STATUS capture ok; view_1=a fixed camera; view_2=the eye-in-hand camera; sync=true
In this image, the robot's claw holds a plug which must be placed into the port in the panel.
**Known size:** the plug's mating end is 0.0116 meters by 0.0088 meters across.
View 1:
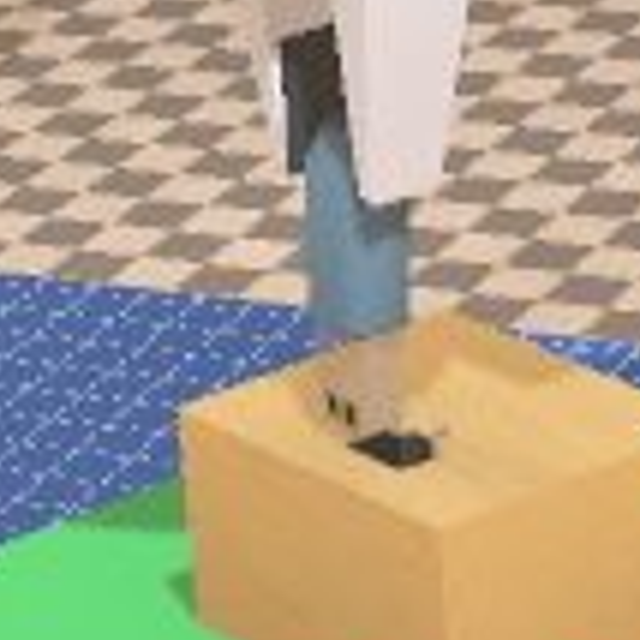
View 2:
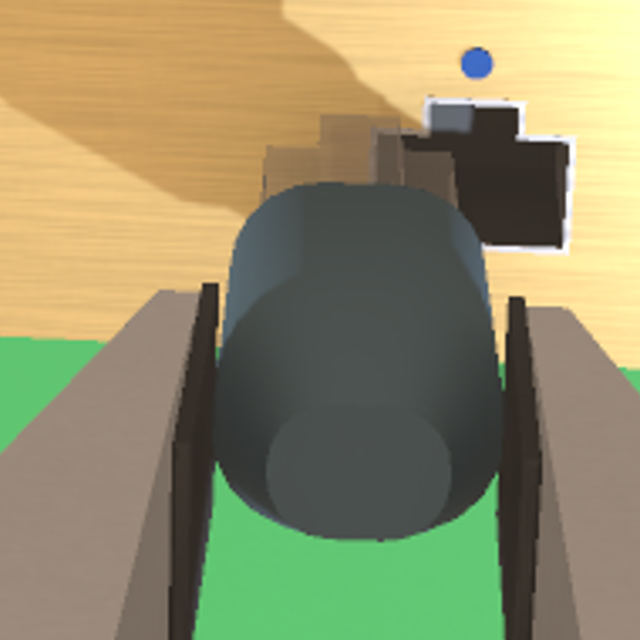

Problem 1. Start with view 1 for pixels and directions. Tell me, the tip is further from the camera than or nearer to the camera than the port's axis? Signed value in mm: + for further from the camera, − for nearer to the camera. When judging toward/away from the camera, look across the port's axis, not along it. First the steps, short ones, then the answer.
View 1: tip at x=360, y=419, port at x=393, y=450
View 2: tip at x=356, y=197, port at x=470, y=191
Let g be the gap along the axis, d the offset away from view 1's camera, and s the offset to the right in view 1
s ≈ -4.1 mm
In view 1 it looks 4.7 mm out along the axis: 0.91 g + 0.4 d = 4.7
In view 2 it looks -7.1 mm across the axis (right is positive): -0.77 d + 0.64 s = -7.1
Solving: g = 2.6 mm, d = 5.8 mm
Final answer: 5.8
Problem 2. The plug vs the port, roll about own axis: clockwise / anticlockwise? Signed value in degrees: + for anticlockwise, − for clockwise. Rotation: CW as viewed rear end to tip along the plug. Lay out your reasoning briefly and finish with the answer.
Across its tip, its midline runs from x=335, y=427 to x=385, y=410
Matched to the port, that would run from x=335, y=427 to x=385, y=410
So it's rolled about 0°
Final answer: 0
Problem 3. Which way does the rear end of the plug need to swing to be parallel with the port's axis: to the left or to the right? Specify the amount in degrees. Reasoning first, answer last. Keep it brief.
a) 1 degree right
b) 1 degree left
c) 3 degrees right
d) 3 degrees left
Tip at x=360, y=419
30 mm back along its center line: x=357, y=215
If it were straight, that would be at x=344, y=216
The difference has a component of 12.6 px to the right
At about 7.4 px/mm, that's 12.6 / 7.4 = 1.7 mm
Its rear end leans asin(1.7 / 30) = 3° that way, so its tip points to the left
Final answer: d
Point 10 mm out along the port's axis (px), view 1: x=387, y=383
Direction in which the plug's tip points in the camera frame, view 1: [0.03, 0.92, 0.40]
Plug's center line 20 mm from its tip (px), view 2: x=357, y=306
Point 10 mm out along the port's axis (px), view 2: x=471, y=248
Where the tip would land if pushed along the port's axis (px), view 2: x=358, y=183
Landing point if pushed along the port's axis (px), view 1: x=362, y=436
